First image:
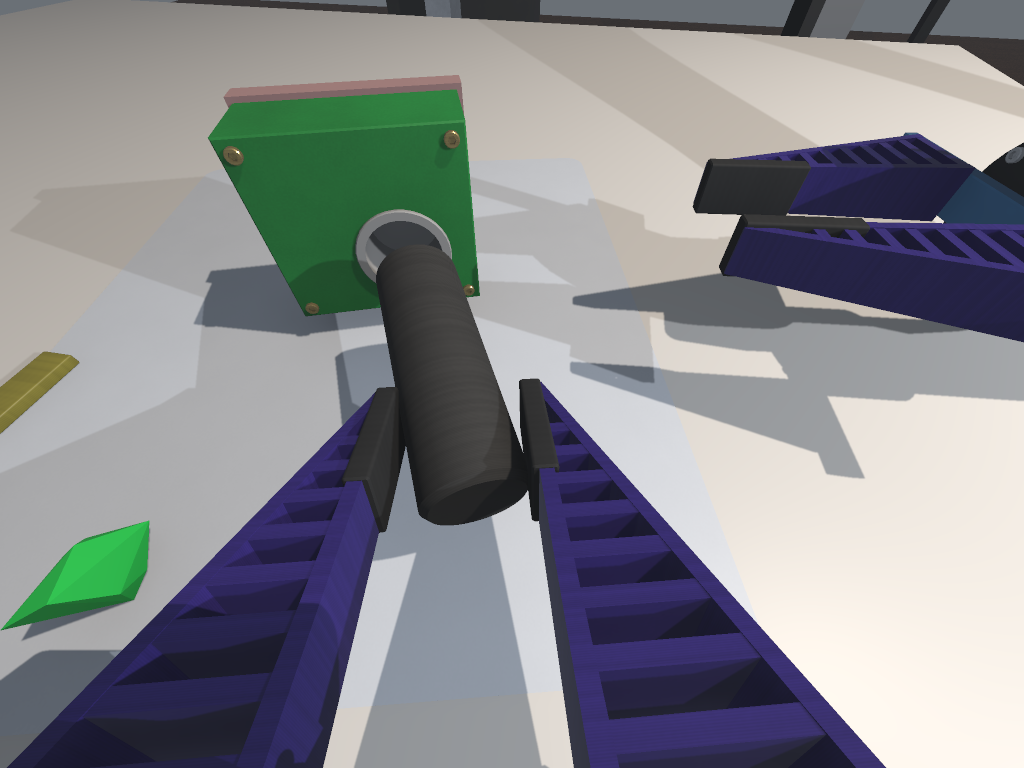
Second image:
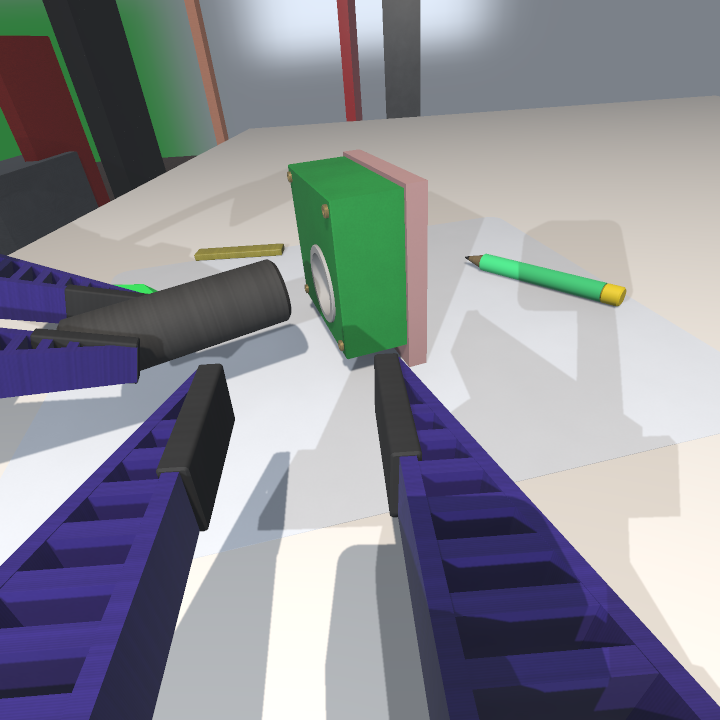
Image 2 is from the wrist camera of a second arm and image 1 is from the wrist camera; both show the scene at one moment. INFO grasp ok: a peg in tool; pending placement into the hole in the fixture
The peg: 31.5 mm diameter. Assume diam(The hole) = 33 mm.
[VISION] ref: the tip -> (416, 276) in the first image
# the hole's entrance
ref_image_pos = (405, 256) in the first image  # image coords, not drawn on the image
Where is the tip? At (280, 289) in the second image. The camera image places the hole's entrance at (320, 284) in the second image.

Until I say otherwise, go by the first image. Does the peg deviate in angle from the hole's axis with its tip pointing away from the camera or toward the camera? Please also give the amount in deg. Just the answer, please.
toward, 1°

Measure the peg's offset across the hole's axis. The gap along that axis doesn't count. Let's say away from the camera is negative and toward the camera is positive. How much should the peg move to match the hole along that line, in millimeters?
-5.4 mm

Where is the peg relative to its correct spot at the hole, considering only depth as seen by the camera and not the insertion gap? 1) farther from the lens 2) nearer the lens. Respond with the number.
2

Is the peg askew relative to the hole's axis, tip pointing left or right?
left
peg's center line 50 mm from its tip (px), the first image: (442, 371)
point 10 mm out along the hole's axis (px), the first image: (405, 269)
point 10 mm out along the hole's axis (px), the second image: (302, 288)
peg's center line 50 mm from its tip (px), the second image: (179, 321)
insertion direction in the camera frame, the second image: [0.94, -0.24, 0.23]
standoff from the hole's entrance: 21.6 mm
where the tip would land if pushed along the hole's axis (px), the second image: (322, 280)
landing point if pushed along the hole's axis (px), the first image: (415, 245)
